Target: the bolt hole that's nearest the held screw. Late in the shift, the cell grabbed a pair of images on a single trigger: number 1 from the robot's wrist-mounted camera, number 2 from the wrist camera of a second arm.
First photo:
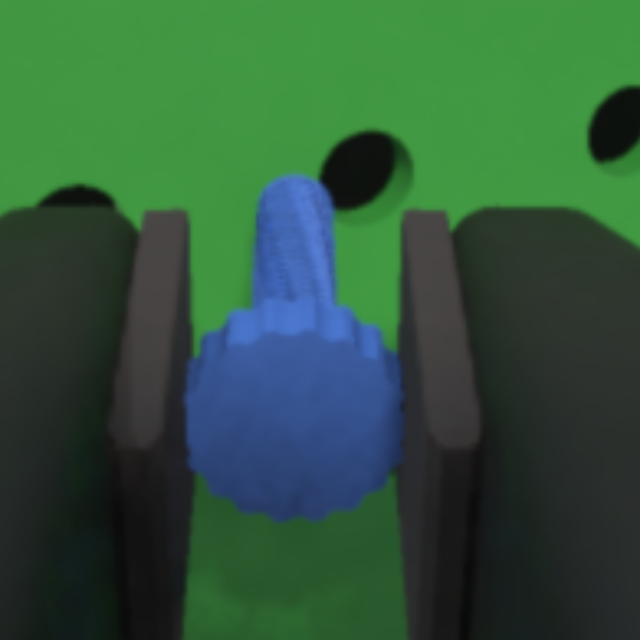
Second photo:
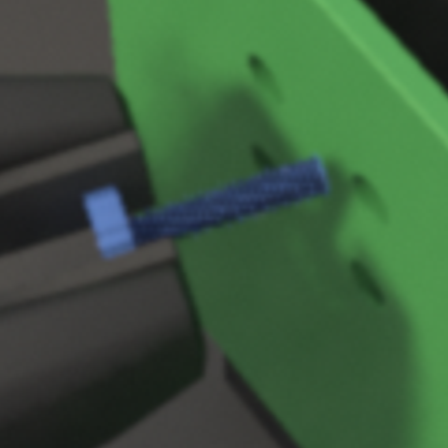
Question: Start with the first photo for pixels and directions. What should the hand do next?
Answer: Swing the held screw's tail end 18° right and 6° toward the top of the picture, pivoting on its tip. Move the held screw 0.005 m right and 0.001 m toward the top of the picture. Then push it straight in.
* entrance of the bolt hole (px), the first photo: [366, 179]
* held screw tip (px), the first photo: [294, 208]
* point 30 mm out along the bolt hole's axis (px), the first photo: [632, 413]
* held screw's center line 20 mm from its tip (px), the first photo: [294, 415]
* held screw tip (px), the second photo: [323, 174]
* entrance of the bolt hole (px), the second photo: [370, 199]
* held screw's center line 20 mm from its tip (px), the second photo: [112, 242]
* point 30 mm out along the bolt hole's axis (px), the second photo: [94, 376]
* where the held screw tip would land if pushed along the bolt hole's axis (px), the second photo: [339, 164]
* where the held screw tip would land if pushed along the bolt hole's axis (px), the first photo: [284, 197]
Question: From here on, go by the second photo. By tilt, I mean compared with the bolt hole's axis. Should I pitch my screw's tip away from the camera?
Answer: Yes.
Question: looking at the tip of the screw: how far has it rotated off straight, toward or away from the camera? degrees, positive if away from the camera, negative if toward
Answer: -13°
